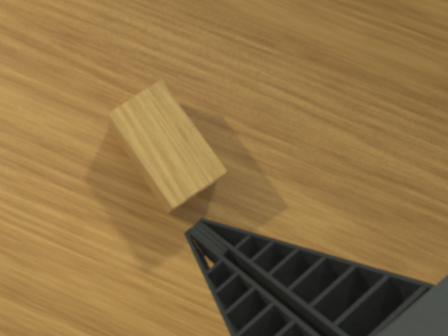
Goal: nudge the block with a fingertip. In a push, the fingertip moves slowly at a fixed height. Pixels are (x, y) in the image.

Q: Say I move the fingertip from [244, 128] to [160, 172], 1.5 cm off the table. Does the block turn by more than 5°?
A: Yes
